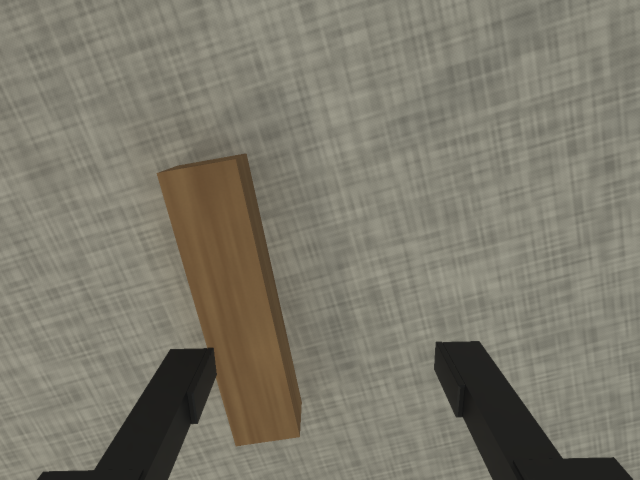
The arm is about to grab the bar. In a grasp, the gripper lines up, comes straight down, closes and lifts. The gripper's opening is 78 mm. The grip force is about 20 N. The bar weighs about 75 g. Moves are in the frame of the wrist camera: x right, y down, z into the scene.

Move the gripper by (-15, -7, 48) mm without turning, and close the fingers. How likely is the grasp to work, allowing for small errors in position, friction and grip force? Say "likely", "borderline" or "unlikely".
unlikely
